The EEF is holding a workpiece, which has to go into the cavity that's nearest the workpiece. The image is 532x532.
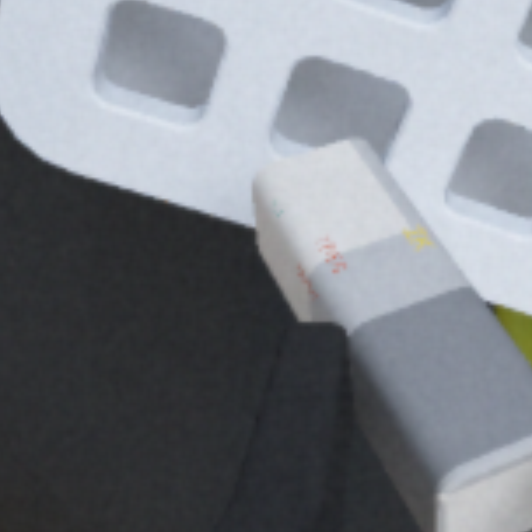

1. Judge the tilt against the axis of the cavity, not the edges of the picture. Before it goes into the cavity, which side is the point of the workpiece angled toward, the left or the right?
It's angled toward the left.
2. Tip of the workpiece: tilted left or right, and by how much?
Left by 30°
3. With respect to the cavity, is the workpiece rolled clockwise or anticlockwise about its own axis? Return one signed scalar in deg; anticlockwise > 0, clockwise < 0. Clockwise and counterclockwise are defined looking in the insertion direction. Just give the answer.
22
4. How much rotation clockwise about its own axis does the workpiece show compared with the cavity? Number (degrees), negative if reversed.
-22
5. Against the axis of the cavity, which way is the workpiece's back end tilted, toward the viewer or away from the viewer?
Away
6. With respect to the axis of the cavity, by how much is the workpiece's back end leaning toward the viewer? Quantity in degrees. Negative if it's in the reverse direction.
-2
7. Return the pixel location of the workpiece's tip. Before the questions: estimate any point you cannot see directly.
[312, 197]
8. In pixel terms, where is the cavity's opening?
[337, 123]
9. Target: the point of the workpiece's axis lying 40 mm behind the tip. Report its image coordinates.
[464, 430]
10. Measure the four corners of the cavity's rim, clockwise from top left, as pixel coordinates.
[297, 53], [415, 92], [374, 189], [262, 153]
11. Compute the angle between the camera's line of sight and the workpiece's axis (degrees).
45°
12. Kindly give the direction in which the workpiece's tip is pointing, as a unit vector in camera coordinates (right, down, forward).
[-0.49, -0.69, 0.53]
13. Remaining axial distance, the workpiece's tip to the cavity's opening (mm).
19 mm
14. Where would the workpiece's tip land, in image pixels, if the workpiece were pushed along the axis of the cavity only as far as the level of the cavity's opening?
[328, 123]
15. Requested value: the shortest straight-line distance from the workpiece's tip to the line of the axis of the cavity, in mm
1 mm
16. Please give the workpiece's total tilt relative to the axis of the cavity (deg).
30°
